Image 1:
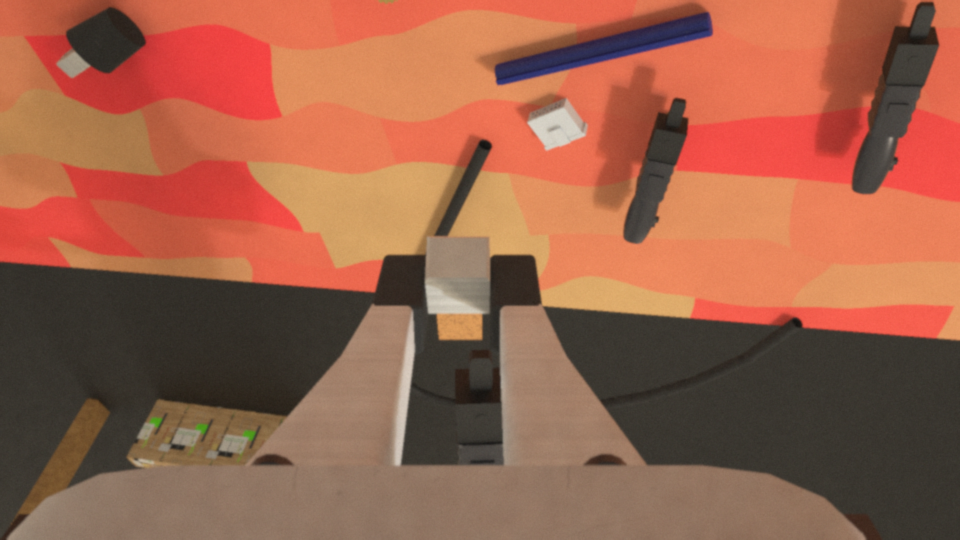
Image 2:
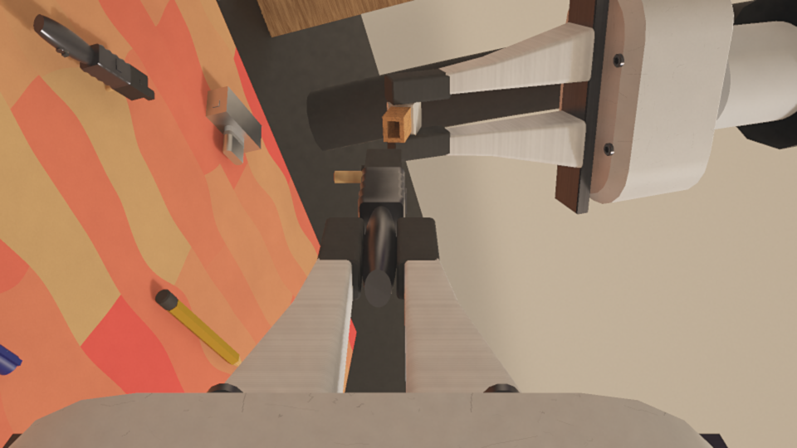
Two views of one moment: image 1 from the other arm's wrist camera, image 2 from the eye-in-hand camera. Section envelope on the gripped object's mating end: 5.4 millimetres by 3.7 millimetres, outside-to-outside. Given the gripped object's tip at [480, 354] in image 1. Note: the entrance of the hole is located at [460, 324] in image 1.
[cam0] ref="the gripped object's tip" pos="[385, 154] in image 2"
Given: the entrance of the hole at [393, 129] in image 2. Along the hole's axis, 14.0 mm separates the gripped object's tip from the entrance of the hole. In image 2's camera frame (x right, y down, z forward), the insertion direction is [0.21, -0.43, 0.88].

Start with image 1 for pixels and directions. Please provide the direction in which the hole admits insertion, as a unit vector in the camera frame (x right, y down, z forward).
[0.00, -0.56, -0.83]
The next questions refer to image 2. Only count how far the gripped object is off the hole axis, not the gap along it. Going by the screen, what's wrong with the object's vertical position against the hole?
It's low
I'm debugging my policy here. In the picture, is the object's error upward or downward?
Downward
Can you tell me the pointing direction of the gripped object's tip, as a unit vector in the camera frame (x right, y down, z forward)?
[0.00, -0.44, 0.90]
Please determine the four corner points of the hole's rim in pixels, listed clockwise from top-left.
[386, 121], [399, 121], [400, 138], [387, 137]
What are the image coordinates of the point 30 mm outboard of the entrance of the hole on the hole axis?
[372, 158]
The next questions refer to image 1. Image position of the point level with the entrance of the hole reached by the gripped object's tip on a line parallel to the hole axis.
[480, 324]
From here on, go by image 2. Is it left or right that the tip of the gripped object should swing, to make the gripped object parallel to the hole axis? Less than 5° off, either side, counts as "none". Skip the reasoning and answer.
Right
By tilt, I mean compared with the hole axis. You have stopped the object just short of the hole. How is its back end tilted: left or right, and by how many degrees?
Right, 12°
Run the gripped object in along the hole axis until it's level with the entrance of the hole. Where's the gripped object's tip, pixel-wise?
[394, 141]
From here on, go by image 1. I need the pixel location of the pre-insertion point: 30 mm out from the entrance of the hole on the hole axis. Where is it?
[463, 383]
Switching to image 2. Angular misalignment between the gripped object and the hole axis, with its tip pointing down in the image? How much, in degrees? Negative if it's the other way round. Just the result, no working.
0
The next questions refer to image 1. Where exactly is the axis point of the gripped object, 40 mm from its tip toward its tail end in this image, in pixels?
[481, 449]
